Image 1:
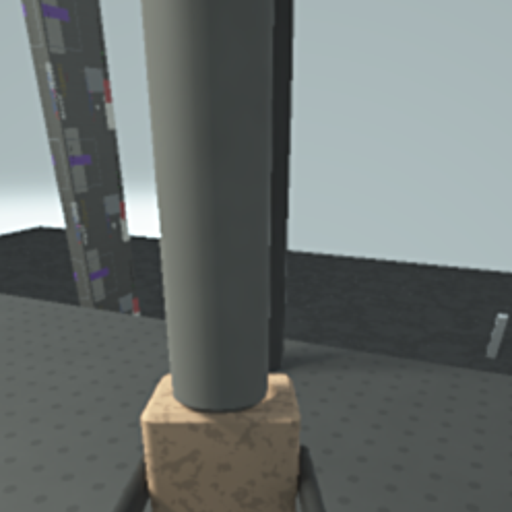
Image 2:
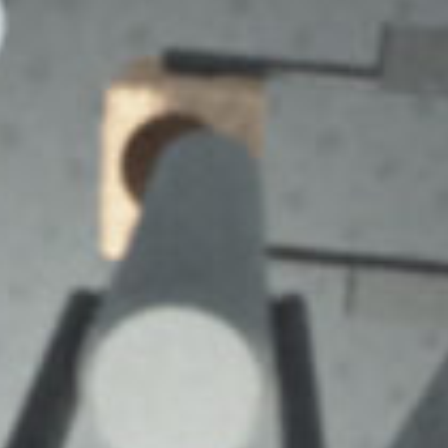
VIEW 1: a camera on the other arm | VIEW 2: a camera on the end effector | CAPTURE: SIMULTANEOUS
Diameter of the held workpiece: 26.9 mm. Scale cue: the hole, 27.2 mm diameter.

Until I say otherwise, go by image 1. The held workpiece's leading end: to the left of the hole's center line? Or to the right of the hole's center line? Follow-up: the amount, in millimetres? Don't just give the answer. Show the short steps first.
Tip at (220, 399), hole at (232, 389)
Gap along the axis ≈ 0.1 mm
Pushed straight in, it lands at (220, 399)
Its miss has a component of 11.9 px to the left
Scale that way ≈ 3.41 px/mm
Offset = 11.9 / 3.41 = 3.5 mm
Answer: Left, 3.5 mm
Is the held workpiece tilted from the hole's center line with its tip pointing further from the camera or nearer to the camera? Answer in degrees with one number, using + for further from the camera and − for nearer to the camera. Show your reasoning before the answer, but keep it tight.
If it were straight, the held workpiece would be seen about 70° from end-on
It's seen about 70° from end-on
Its rear end leans 70 - 70 = 0°
Answer: 0
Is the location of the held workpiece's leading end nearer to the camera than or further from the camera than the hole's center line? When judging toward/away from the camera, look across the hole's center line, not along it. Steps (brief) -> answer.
Image 1: tip at (220, 399), hole at (232, 389)
Image 2: tip at (208, 183), hole at (173, 168)
Let g be the gap along the axis, d the offset away from image 1's camera, and s the offset to the right in image 1
s ≈ -3.5 mm
In image 1 it looks -2.6 mm out along the axis: 0.95 g + 0.32 d = -2.6
In image 2 it looks 9.2 mm across the axis (right is positive): -0.95 d - 0.3 s = 9.2
Solving: g = 0.2 mm, d = -8.6 mm
Answer: Nearer
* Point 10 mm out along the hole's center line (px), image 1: (231, 356)
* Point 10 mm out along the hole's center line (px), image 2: (171, 177)
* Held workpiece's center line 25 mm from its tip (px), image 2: (204, 209)
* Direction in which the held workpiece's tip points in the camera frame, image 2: [0.00, -0.40, 0.92]
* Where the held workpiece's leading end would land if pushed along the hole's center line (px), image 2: (208, 183)
